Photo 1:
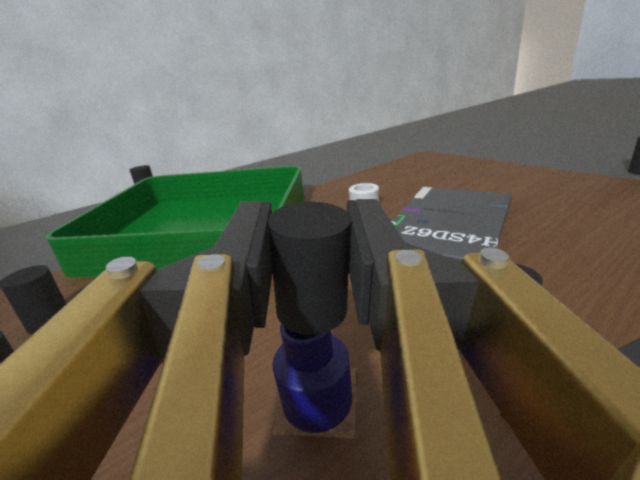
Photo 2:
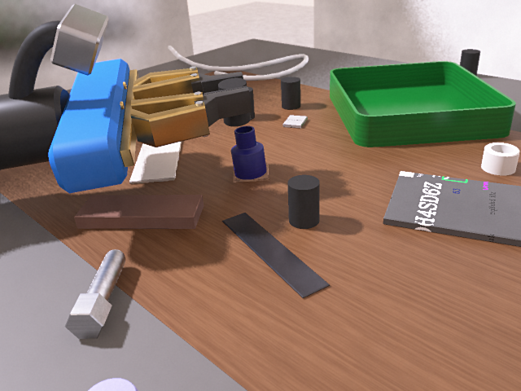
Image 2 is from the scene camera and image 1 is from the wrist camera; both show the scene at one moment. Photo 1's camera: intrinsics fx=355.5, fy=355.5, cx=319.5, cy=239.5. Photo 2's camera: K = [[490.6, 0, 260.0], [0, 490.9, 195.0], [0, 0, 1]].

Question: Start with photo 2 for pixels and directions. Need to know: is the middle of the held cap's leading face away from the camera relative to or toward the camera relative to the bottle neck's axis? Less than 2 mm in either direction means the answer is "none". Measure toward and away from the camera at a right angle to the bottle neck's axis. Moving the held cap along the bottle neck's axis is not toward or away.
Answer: toward

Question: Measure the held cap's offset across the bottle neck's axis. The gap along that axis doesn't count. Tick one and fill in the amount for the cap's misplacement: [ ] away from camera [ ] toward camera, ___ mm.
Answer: Toward camera, 3.4 mm

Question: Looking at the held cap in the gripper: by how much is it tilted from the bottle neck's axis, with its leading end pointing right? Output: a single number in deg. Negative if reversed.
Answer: -1

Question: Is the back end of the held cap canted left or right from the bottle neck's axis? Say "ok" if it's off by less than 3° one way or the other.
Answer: ok

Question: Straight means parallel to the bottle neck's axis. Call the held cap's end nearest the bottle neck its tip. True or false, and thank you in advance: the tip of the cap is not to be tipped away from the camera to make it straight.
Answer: True

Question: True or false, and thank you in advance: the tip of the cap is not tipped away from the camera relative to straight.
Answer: False
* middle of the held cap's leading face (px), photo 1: (311, 309)
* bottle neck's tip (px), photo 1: (304, 324)
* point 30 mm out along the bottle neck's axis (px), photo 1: (289, 237)
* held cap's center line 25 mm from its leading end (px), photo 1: (309, 229)
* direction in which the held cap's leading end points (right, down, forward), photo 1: [0.01, 0.87, 0.50]
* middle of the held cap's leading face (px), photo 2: (237, 120)
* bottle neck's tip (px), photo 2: (244, 129)
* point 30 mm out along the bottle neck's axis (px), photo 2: (238, 89)
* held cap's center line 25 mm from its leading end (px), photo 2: (232, 87)
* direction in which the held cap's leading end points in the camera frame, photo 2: [0.10, 0.81, 0.57]
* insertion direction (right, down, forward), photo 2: [0.13, 0.86, 0.49]
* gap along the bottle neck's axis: 9.0 mm
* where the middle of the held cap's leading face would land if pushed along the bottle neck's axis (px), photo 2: (239, 132)
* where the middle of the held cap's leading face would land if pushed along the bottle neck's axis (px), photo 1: (315, 333)
